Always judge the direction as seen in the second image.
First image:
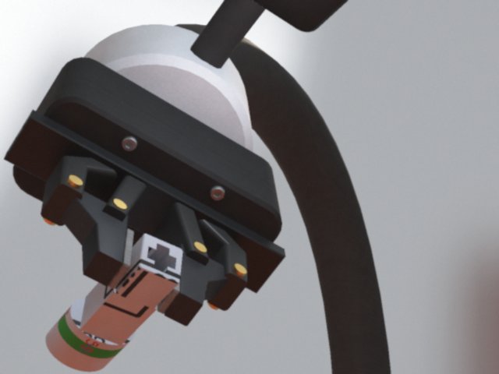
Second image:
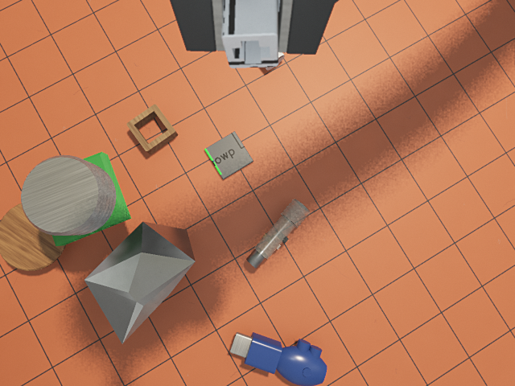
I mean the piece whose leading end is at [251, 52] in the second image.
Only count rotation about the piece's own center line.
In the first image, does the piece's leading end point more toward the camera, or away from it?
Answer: toward
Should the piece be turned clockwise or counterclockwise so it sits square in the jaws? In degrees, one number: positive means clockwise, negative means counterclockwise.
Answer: 6
